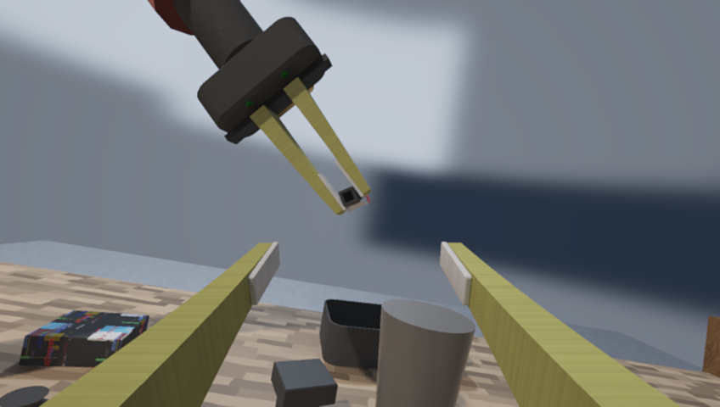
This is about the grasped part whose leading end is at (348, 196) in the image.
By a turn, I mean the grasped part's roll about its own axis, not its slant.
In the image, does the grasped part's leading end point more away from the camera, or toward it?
Toward
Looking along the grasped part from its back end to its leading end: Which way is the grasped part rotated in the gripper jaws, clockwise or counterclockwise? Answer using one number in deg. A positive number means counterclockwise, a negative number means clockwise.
15
